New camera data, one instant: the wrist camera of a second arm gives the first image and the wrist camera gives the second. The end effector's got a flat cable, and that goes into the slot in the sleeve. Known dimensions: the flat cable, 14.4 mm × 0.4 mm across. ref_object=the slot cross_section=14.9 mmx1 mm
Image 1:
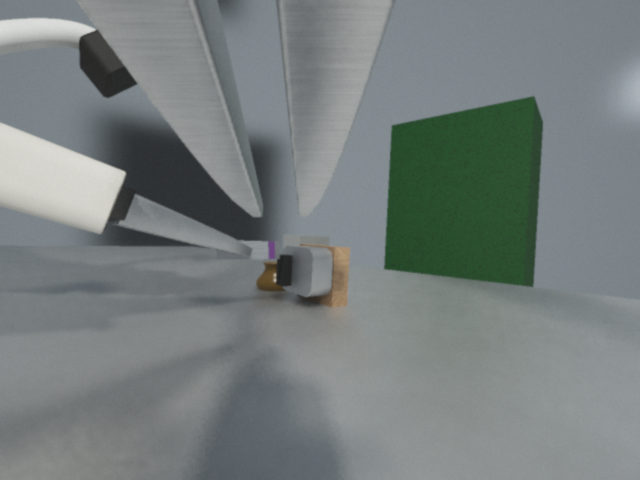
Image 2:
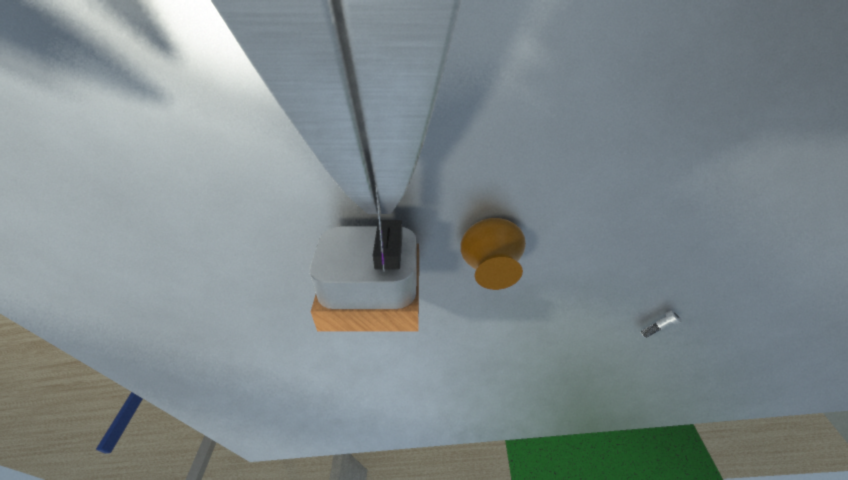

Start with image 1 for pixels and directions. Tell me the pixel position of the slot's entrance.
(279, 270)

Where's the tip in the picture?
(279, 250)

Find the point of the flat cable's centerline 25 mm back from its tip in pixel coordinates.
(250, 250)

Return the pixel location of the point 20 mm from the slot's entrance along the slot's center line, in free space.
(257, 270)

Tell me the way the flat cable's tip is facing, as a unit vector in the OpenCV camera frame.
[0.81, 0.03, 0.59]

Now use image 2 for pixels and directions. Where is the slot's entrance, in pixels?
(388, 237)

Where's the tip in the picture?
(383, 259)

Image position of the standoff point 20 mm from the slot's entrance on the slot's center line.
(384, 202)

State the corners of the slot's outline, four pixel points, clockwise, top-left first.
(388, 226), (390, 226), (387, 248), (385, 248)

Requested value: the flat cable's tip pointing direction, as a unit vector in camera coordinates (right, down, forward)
[-0.01, 0.75, 0.66]

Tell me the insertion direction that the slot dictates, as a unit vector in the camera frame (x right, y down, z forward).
[0.00, 0.75, 0.66]

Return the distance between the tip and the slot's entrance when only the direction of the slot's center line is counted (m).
0.0020 m

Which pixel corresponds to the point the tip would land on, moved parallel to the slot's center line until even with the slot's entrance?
(383, 262)

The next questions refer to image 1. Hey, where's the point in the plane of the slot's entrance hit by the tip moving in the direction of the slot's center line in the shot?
(281, 250)

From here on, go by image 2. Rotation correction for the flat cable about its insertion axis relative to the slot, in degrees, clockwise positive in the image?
+7.6

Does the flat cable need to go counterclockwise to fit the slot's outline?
No

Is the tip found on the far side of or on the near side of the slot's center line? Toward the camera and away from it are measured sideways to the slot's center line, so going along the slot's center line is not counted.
Near side

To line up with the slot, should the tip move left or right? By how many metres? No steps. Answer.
Right, 0.0031 m

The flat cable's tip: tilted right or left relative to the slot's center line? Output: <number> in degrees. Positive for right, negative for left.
-0.7

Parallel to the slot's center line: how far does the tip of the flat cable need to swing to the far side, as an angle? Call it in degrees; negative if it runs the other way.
0.1

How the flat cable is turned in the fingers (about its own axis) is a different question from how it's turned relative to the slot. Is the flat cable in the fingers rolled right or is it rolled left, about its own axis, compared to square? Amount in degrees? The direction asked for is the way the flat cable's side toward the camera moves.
Right, 7.6 degrees
